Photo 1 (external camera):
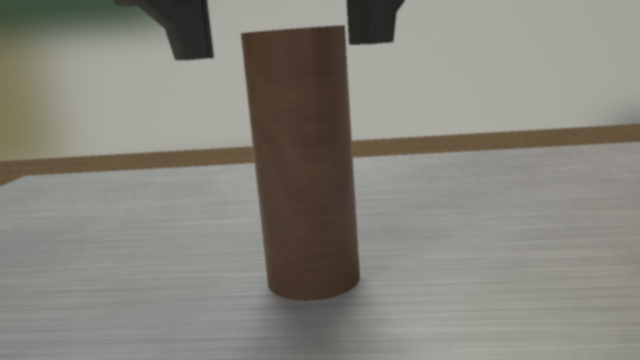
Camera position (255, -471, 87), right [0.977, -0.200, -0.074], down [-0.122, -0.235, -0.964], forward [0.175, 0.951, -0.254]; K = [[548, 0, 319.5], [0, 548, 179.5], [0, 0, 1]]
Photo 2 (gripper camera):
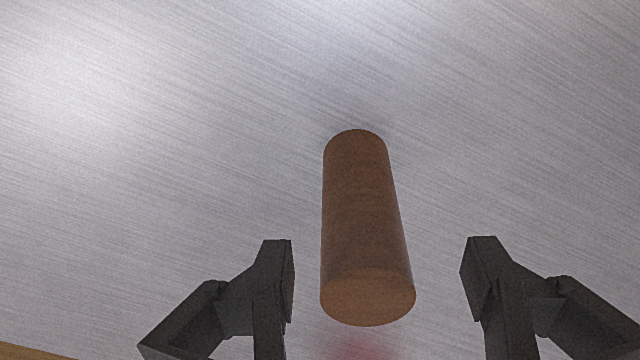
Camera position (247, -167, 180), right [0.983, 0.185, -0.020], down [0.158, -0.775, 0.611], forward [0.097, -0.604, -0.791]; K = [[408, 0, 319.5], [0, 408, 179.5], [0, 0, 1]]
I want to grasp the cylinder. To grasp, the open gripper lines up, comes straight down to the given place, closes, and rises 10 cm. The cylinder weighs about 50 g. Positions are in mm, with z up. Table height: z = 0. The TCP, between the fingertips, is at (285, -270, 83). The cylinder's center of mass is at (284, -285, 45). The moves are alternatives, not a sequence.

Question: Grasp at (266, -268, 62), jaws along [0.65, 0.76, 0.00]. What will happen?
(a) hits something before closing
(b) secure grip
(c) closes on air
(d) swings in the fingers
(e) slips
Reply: e

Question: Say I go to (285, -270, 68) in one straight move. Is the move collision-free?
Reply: Yes.

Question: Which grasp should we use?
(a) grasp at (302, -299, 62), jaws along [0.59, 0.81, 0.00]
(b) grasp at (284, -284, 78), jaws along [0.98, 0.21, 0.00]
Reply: (b)

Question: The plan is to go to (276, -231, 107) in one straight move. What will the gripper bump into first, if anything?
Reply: Nothing

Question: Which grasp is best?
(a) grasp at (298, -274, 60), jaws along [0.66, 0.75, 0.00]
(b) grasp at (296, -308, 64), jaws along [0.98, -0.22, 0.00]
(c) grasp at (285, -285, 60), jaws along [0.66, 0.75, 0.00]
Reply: (c)

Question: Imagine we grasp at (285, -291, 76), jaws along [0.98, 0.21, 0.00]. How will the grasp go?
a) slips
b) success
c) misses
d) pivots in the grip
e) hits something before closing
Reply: b

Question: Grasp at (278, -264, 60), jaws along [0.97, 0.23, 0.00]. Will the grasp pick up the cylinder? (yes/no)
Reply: no

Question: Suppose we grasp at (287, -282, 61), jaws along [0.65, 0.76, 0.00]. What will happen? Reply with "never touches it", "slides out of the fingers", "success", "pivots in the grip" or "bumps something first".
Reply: success

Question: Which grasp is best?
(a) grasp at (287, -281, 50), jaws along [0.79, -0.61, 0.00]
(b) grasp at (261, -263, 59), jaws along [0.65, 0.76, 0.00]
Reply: (a)

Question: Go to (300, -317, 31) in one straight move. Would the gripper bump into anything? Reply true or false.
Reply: true
